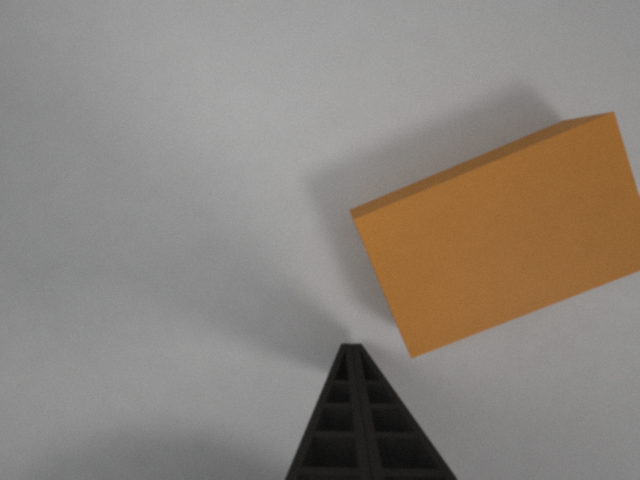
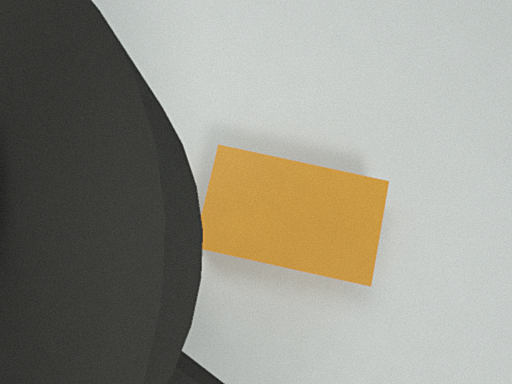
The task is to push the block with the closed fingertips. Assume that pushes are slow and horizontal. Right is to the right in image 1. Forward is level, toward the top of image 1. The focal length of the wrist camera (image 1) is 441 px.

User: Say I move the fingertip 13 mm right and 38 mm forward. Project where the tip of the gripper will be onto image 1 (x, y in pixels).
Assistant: [389, 260]

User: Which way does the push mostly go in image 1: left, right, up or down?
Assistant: up

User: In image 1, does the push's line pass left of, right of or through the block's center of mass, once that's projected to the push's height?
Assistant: Left of it

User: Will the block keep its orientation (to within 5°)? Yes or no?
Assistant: No

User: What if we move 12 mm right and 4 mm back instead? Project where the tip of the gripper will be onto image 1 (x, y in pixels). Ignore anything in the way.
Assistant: [383, 377]

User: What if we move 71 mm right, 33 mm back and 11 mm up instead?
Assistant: [560, 471]

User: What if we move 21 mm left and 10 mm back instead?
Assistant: [292, 390]
